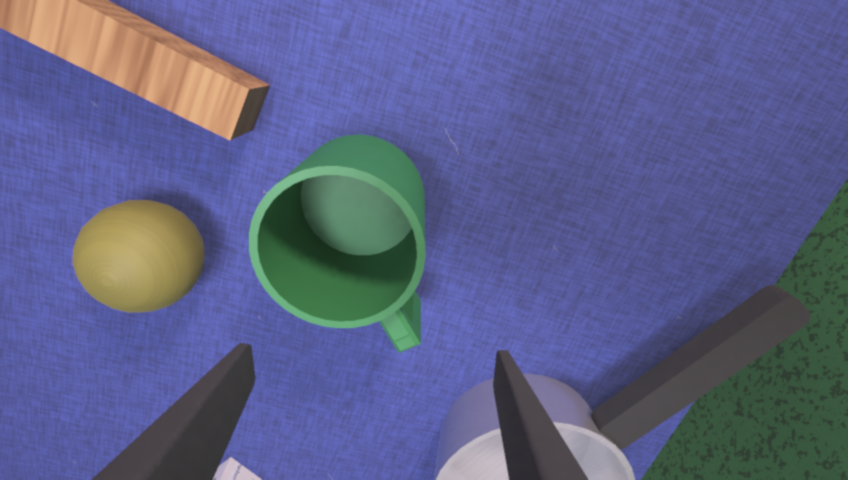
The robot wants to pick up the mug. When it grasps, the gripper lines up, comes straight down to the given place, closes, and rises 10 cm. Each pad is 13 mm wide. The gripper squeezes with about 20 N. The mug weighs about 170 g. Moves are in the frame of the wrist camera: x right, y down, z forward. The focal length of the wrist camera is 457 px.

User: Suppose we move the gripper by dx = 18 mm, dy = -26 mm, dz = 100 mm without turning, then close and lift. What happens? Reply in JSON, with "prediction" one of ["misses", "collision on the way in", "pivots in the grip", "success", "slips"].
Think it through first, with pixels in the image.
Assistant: Open fingertips: (370, 250) and (500, 254)
Their height above the table: 52 mm
Way in: clear.
The fingers overlap it by 25 mm from their tips.
Width at the pads: 7 mm
Once gripped, the pads press on it about 10° from head-on.
Weight: about 170 g
Center of mass: (358, 228), 30 mm horizontally from the middle of where it's gripped
The pads can hold that.
Answer: {"prediction": "success"}
